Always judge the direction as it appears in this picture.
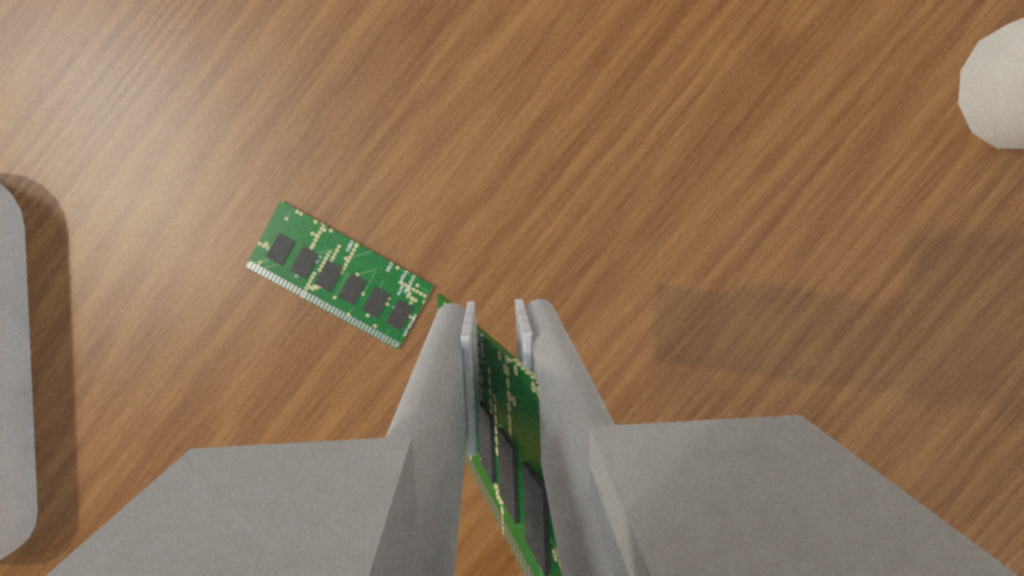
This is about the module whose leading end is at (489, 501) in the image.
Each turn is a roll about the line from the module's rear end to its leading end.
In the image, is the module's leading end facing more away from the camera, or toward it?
away
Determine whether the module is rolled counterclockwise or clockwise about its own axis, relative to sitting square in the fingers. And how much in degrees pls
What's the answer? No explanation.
counterclockwise, 16°
